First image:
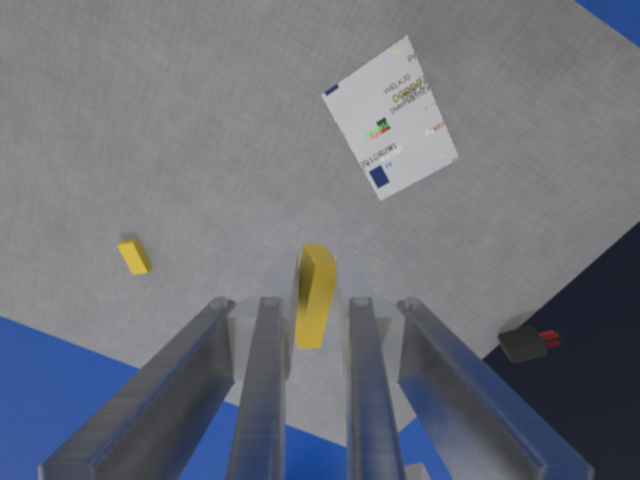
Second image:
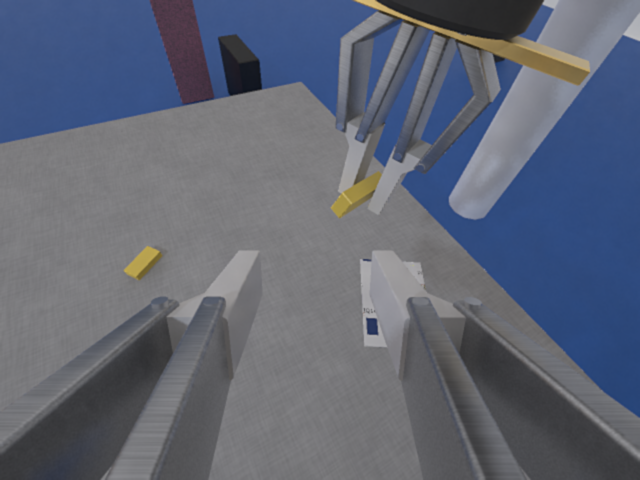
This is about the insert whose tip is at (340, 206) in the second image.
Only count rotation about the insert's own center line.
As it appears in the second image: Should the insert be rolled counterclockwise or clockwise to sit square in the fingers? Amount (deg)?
Counterclockwise, 16°
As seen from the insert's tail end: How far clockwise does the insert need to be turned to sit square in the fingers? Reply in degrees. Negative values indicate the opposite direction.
16
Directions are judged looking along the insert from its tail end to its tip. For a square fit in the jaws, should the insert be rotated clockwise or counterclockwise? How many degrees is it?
Clockwise, 16°
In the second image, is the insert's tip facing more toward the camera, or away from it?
Toward
